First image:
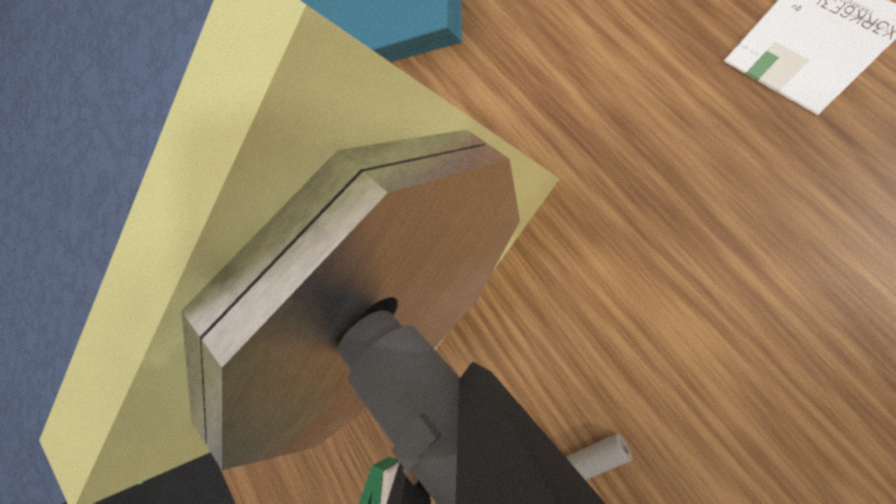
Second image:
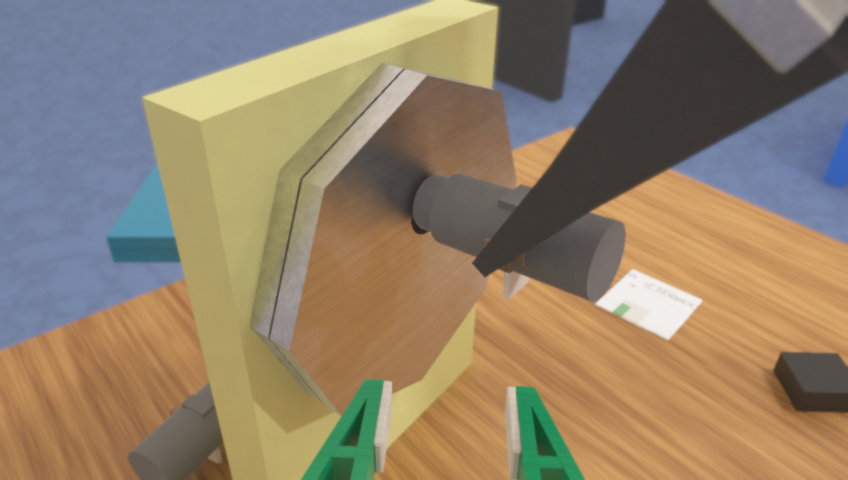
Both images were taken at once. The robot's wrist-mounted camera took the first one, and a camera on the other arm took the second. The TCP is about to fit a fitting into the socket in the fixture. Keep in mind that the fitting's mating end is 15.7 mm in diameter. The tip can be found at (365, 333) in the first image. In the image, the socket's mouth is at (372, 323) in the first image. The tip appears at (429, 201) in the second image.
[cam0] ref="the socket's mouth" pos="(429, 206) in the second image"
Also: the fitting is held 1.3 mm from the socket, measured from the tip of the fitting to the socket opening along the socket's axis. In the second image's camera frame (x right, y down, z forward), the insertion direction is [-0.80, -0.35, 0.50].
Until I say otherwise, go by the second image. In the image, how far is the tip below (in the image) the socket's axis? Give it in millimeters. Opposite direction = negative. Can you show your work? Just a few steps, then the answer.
Tip at (429, 201), socket at (429, 206)
Gap along the axis ≈ 1.3 mm
Pushed straight in, it lands at (426, 200)
Its miss has a component of 4.9 px up in the image
Scale that way ≈ 3.55 px/mm
Offset = 4.9 / 3.55 = 1.4 mm
Answer: -1.4
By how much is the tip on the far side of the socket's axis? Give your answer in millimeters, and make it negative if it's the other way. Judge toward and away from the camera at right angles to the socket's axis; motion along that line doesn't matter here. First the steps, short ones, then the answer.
The second image: tip at (429, 201), socket at (429, 206)
The first image: tip at (365, 333), socket at (372, 323)
Let g be the gap along the axis, d the offset away from the second image's camera, and s the offset downward in the second image
s ≈ -1.4 mm
In the second image it looks -0.4 mm out along the axis: 0.86 g + 0.51 d = -0.4
In the first image it looks -2.9 mm across the axis (right is positive): 1.0 d - 0.07 s = -2.9
Solving: g = 1.3 mm, d = -3.0 mm
Answer: -3.0
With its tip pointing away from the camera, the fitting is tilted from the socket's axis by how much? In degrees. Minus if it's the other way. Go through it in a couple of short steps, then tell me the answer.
Tip at (429, 201)
50 mm back along its center line: (595, 257)
If it were straight, that would be at (595, 267)
The difference has a component of 3.6 px toward the camera
At about 1.16 px/mm, that's 3.6 / 1.16 = 3.1 mm
Its tail end leans asin(3.1 / 50) = 4° that way, so its tip points away from the camera
Answer: 4
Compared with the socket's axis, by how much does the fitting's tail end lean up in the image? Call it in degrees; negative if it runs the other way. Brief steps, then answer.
Tip at (429, 201)
50 mm back along its center line: (595, 257)
If it were straight, that would be at (595, 267)
The difference has a component of 8.6 px up in the image
At about 4.19 px/mm, that's 8.6 / 4.19 = 2.1 mm
Its tail end leans asin(2.1 / 50) = 2° that way, so its tip points down in the image
Answer: 2
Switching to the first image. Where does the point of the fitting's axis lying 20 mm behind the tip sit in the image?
(416, 396)
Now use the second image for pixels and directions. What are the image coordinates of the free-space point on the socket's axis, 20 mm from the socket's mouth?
(488, 230)
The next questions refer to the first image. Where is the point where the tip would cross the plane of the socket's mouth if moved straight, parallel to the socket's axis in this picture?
(361, 329)
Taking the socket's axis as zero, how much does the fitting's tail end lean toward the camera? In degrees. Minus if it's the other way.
3
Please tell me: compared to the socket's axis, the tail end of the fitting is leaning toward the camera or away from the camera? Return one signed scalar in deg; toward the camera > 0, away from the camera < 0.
3
